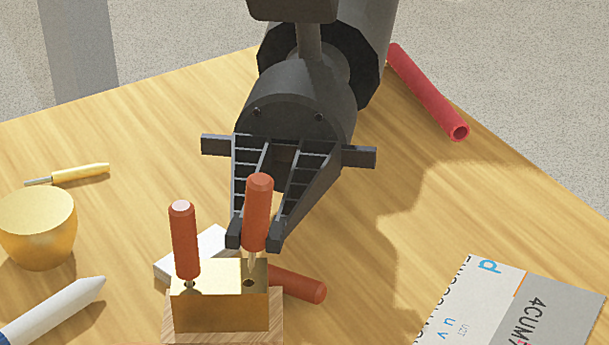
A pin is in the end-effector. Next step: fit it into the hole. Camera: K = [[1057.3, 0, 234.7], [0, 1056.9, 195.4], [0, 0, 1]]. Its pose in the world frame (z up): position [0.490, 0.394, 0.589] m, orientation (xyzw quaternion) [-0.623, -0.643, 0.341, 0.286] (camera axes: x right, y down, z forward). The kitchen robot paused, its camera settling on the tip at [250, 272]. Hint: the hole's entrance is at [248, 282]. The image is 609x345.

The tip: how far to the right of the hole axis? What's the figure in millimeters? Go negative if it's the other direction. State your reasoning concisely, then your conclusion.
Tip at [250, 272], hole at [248, 282]
Gap along the axis ≈ 6.9 mm
Pushed straight in, it lands at [250, 283]
Its miss has a component of 2.4 px right
Scale that way ≈ 2.01 px/mm
Offset = 2.4 / 2.01 = 1.2 mm
So: 1.2
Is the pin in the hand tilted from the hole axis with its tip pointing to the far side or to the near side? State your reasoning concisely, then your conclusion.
If it were straight, the pin would be seen about 49° from end-on
It's seen about 43° from end-on
Its upper end leans 49 - 43 = 6° to the near side, so its tip points to the far side
So: far side
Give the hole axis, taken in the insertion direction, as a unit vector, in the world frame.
[0.00, 0.00, -1.00]
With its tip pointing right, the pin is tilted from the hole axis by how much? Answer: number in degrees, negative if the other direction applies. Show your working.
Tip at [250, 272]
50 mm back along its center line: [258, 199]
If it were straight, that would be at [245, 192]
The difference has a component of 12.6 px right
At about 2.16 px/mm, that's 12.6 / 2.16 = 5.8 mm
Its upper end leans asin(5.8 / 50) = 7° that way, so its tip points left
So: -7
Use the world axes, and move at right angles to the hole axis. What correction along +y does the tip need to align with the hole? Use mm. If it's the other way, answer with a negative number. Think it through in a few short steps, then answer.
Move right ≈ -1.2 mm, along [-0.09, 1.00, 0.00]
Move to the far side ≈ 0.5 mm, along [-1.00, -0.09, 0.00]
y: -1.2 × 1.0 + 0.5 × -0.09 = -1.2 mm
So: -1.2
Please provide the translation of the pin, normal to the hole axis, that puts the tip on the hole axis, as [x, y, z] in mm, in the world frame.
[-0.4, -1.2, 0.0]
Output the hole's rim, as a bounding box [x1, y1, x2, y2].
[242, 278, 254, 286]
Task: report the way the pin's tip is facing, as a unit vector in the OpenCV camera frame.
[-0.06, 0.73, 0.68]
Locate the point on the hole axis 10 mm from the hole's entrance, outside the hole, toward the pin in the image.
[247, 267]
